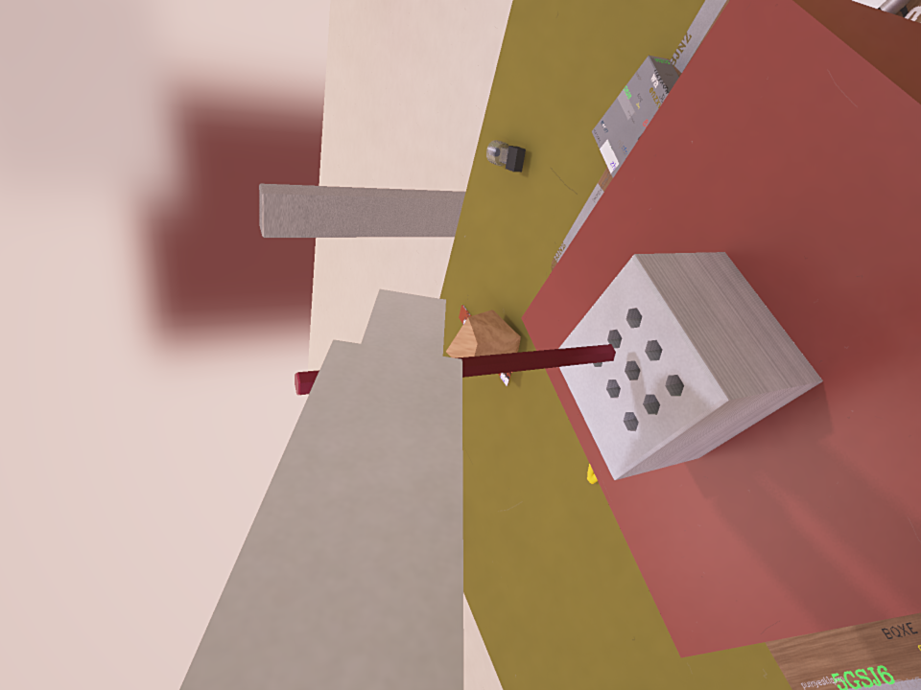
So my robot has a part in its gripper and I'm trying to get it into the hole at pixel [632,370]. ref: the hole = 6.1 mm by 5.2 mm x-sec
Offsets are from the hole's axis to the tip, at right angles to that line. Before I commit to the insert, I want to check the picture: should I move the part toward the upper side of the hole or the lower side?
Move it toward the lower side in the picture.

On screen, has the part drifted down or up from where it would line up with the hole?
Up

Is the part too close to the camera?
Yes.

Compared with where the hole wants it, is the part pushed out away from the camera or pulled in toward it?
Pulled in

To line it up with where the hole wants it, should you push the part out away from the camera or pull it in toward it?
Push out
